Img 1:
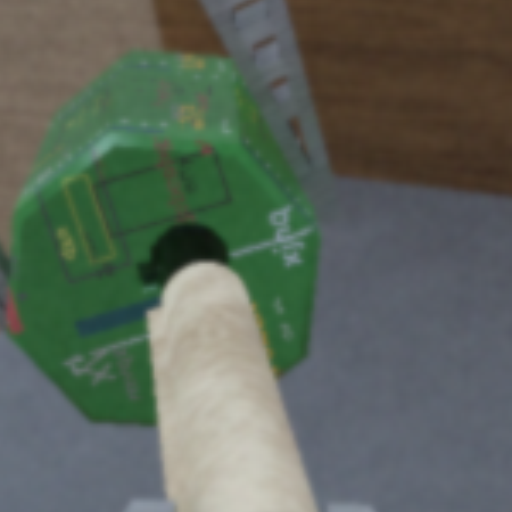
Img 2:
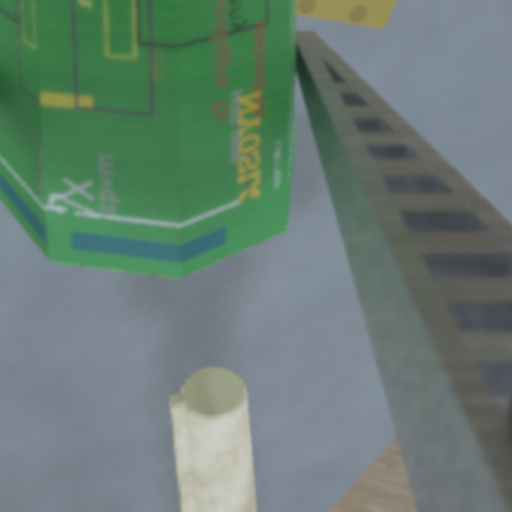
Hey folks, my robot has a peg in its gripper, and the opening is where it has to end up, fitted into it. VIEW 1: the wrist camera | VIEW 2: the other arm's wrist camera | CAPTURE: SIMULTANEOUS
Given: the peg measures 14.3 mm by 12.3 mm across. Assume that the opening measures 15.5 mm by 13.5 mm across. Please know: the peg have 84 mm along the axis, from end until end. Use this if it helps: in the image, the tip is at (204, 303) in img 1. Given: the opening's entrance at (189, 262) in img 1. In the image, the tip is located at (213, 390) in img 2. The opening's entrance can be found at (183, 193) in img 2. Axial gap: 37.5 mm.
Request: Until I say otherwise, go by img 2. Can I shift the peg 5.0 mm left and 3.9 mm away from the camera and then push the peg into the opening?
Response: Not yet. Tilt the peg's back end 4° left, pivoting on its tip. Then make that move, and slide it straight in.
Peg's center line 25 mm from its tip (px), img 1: (218, 360)
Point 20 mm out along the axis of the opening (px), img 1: (189, 302)
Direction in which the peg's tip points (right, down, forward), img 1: [-0.13, -0.23, 0.96]
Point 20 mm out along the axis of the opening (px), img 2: (185, 291)
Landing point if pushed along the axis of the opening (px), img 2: (212, 205)
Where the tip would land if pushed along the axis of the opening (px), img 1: (204, 228)
